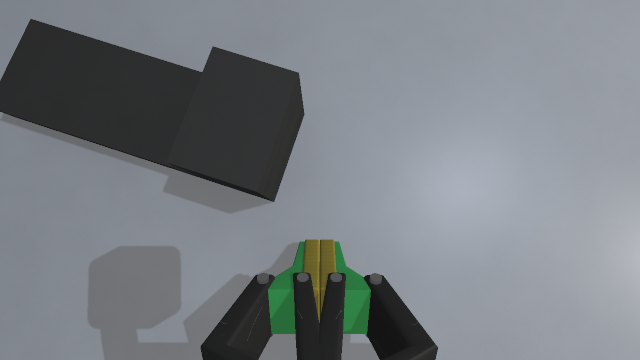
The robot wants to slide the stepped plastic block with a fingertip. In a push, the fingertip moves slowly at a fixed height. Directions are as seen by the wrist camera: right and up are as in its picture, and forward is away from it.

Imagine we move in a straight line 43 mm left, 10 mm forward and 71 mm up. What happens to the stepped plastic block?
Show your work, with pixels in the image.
The push goes from (319, 261) to (233, 115).
In the image, it goes mostly up.
The center of mass is at (180, 116). Projected to the push's height, it's at (186, 121).
The push's line passes right of the center of mass.
Pushing up, right of the center of mass, turns it counterclockwise.
Answer: It slides, and turns counterclockwise by about 15° (seen from above).

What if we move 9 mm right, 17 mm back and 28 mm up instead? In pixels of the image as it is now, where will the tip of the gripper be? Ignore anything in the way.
(341, 204)

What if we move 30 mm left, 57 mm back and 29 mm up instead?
(218, 212)

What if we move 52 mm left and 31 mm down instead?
(208, 327)

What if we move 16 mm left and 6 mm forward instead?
(286, 259)
